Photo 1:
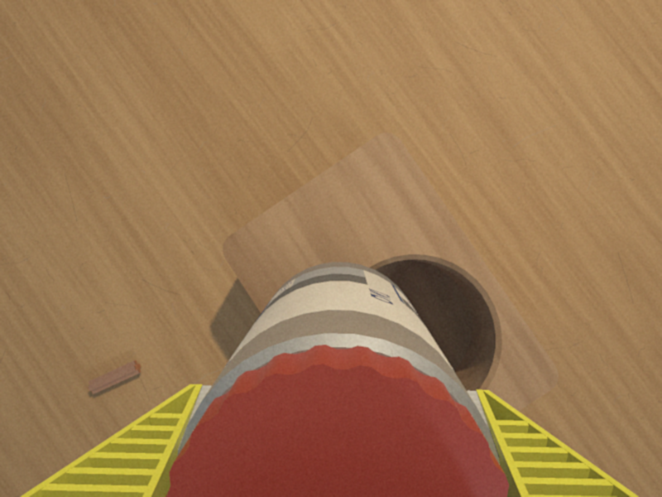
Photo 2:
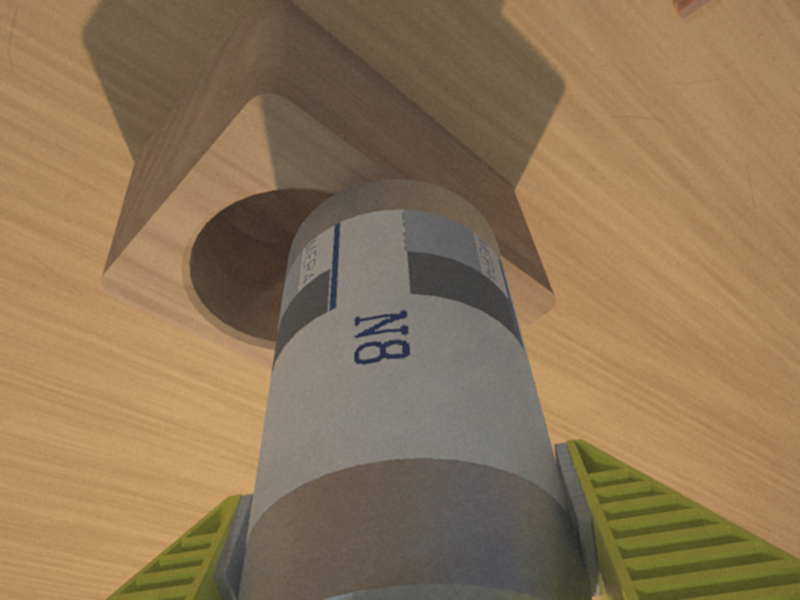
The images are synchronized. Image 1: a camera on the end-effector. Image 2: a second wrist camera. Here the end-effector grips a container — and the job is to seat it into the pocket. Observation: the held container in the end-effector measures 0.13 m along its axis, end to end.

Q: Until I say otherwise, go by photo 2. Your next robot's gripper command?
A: Tilt the container's rear end 4° right and 6° away from the camera, pivoting on its leading end. Shift the container 29.5 mm left and 6.2 mm away from the camera. Then slide it straight in.
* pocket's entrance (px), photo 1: (415, 339)
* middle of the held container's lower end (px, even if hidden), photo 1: (339, 340)
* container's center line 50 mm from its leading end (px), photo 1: (338, 381)
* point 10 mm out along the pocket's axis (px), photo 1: (417, 343)
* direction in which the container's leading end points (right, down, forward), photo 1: [0.02, -0.09, 1.00]
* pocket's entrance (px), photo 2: (297, 278)
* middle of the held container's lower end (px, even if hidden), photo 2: (394, 268)
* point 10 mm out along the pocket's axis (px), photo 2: (297, 301)
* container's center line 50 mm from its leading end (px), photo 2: (401, 391)
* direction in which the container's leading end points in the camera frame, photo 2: [-0.04, -0.63, 0.77]
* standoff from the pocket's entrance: 5.4 mm
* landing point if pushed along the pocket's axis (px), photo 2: (392, 256)
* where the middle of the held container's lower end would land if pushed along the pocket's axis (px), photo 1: (340, 338)
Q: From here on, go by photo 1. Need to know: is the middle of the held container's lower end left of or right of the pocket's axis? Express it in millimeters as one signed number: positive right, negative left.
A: -30.1
